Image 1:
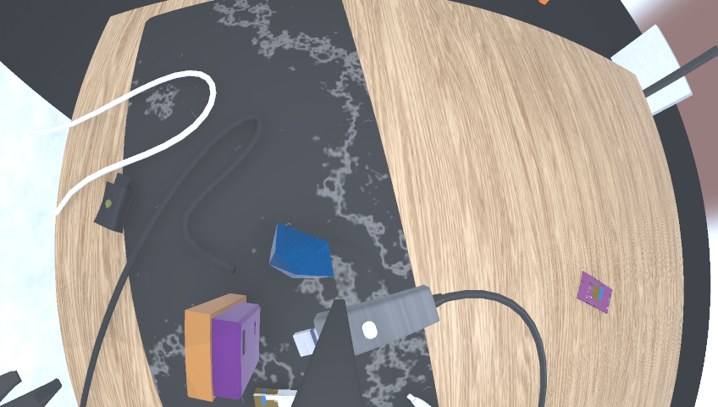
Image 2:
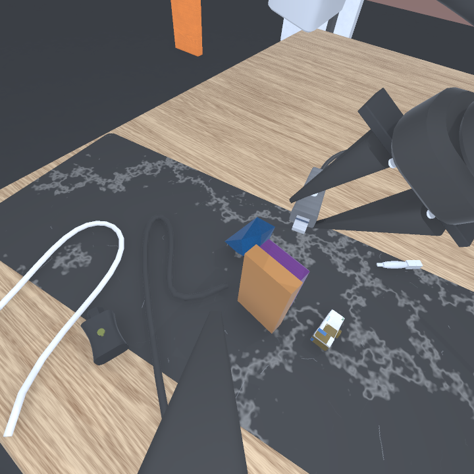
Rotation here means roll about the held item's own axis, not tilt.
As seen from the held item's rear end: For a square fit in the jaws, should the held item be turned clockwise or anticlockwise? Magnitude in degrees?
29.9° anticlockwise
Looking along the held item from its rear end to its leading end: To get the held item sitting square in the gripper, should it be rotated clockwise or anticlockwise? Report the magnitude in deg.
29.9° anticlockwise
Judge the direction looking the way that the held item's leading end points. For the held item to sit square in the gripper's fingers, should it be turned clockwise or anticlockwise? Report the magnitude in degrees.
29.9° anticlockwise
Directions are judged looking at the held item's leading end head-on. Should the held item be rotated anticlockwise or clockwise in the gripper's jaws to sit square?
Clockwise
